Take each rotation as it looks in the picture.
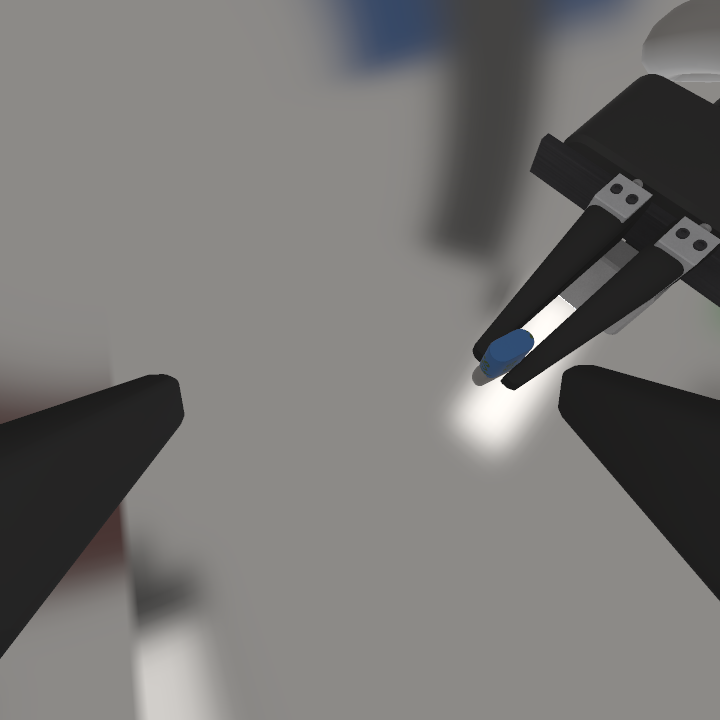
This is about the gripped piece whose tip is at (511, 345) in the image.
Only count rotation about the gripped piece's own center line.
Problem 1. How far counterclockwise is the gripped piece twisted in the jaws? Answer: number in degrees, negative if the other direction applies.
-14
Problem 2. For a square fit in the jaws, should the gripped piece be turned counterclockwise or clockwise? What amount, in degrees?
Counterclockwise, 14 degrees
